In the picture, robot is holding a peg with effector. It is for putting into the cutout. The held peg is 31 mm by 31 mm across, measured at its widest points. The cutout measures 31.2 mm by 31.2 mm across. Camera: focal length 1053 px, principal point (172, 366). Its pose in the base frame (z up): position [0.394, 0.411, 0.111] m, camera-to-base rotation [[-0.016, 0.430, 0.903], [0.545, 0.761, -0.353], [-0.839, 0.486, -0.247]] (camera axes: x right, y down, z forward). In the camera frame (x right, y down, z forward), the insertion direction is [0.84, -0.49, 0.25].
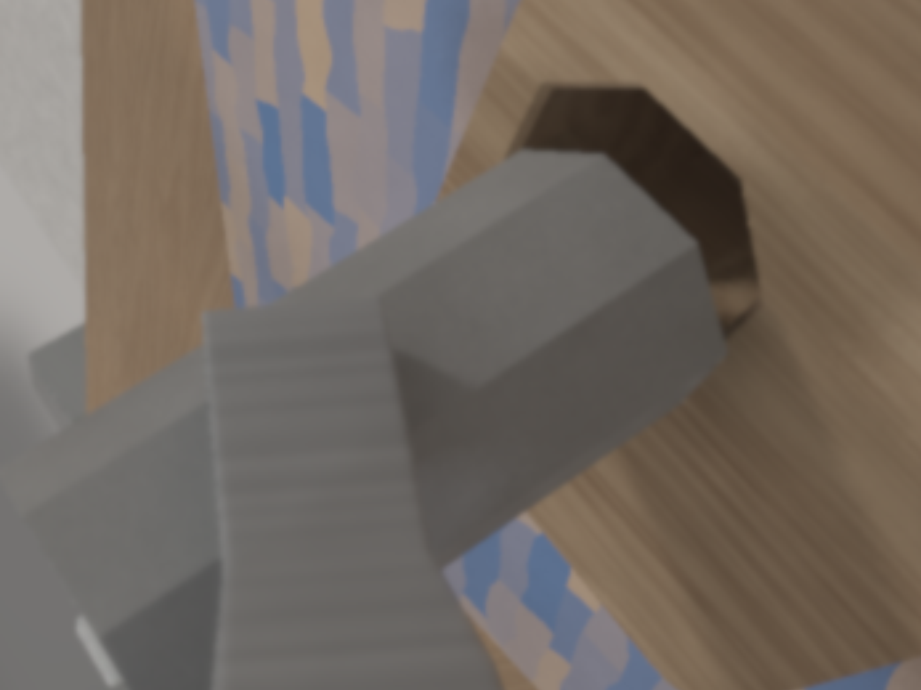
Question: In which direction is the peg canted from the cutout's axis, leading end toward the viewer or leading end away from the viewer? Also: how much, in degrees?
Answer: Toward, 3°
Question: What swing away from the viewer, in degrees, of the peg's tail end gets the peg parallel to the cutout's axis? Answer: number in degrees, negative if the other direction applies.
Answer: -3
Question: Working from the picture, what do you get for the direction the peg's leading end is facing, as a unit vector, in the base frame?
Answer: [-0.06, 0.00, -1.00]
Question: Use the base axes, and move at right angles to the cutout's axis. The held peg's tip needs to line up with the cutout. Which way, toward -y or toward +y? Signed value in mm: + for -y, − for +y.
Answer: 3
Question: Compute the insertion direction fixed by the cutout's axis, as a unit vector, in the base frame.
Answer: [0.00, 0.00, -1.00]
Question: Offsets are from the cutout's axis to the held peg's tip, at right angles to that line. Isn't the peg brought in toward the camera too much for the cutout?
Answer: No
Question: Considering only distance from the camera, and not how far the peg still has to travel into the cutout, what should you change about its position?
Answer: Move it closer to the camera
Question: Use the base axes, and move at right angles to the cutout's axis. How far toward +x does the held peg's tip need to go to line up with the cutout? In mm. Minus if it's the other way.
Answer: -4
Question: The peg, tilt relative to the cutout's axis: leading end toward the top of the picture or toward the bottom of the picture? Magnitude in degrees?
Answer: Up, 1°
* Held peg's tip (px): (600, 277)
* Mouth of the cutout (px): (620, 223)
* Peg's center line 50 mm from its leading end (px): (231, 517)
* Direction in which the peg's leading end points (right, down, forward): [0.84, -0.51, 0.19]
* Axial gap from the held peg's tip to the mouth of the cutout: 4 mm
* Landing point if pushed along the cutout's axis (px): (626, 260)
